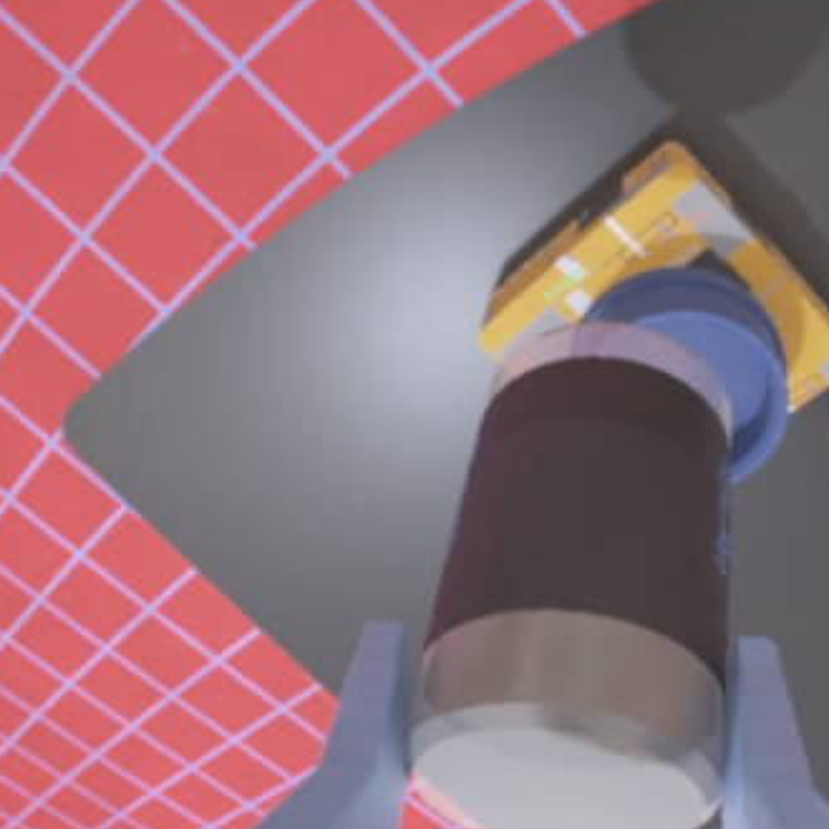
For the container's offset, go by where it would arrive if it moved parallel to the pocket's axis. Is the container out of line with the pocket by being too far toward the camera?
Yes
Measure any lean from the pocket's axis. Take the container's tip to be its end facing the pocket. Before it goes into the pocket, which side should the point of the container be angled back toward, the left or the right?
It should be angled back toward the left.
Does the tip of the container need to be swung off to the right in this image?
No.
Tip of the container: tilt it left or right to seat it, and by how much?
Left by 6°
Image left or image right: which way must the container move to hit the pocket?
Image right
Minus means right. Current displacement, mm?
14.8 mm
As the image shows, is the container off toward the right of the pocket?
No
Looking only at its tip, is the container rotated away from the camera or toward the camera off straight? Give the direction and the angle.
Toward the camera, 11°
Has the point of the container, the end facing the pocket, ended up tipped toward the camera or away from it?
Toward the camera
